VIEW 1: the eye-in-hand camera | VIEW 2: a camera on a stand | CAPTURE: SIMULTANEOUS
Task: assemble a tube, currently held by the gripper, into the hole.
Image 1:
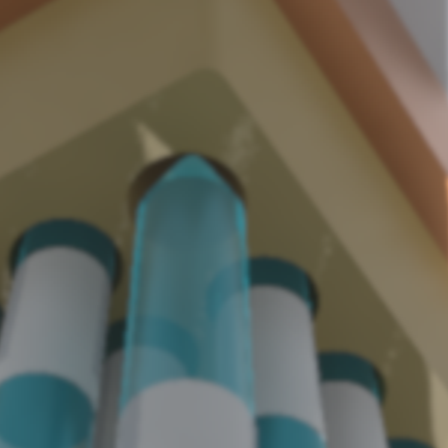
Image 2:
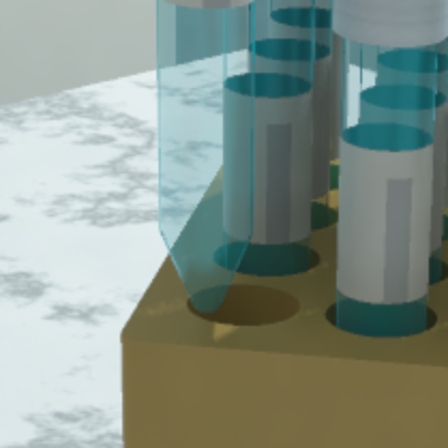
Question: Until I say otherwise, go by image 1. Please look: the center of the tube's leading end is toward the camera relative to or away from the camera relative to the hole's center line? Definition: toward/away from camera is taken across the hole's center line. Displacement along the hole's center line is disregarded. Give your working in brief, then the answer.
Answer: Image 1: tip at (192, 165), hole at (186, 203)
Image 2: tip at (206, 308), hole at (243, 304)
Let g be the gap along the axis, d the offset away from image 1's camera, and s the offset to the right in image 1
s ≈ 0.7 mm
In image 1 it looks -5.0 mm out along the axis: 0.59 g + 0.81 d = -5.0
In image 2 it looks -0.6 mm out along the axis: 0.93 g + 0.27 d + 0.25 s = -0.6
Solving: g = 1.2 mm, d = -7.1 mm
Final answer: toward
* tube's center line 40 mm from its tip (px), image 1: (187, 384)
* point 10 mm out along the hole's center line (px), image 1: (185, 248)
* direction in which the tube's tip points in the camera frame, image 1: [0.01, -0.42, 0.91]
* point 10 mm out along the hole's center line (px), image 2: (244, 241)
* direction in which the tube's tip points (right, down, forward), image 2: [-0.09, 0.89, 0.44]
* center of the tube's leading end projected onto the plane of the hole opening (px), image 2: (206, 315)
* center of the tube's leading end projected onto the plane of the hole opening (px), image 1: (192, 160)
